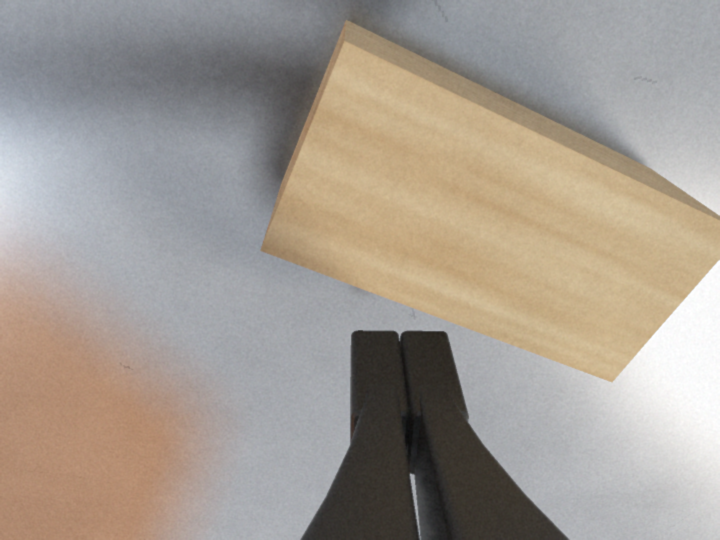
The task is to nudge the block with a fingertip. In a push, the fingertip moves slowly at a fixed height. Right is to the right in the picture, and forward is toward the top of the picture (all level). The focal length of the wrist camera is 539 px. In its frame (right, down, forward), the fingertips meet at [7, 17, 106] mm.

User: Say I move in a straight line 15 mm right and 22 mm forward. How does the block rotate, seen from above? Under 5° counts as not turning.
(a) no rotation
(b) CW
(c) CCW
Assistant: c

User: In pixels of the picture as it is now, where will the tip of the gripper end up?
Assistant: [486, 258]
